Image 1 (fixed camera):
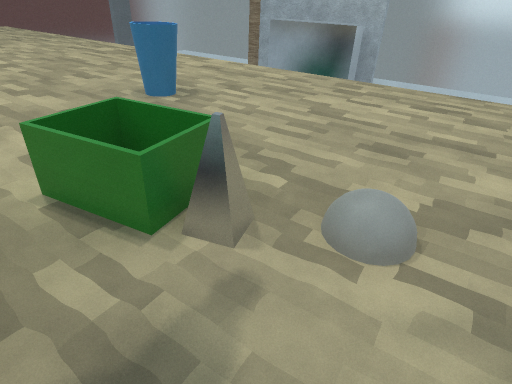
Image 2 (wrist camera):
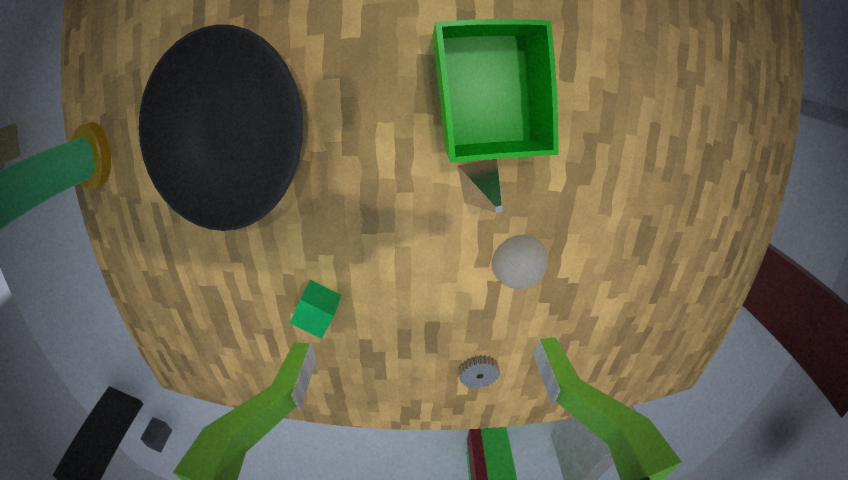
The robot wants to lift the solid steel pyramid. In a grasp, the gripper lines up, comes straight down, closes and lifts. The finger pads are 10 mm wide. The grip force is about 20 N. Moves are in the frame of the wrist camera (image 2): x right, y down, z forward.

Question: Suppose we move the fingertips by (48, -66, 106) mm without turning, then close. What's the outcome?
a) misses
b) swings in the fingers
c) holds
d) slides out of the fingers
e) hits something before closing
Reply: c

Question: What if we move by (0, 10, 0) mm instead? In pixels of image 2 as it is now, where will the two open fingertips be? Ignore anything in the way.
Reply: (316, 372) and (534, 368)

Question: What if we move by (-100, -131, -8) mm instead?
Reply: (154, 86) and (304, 46)
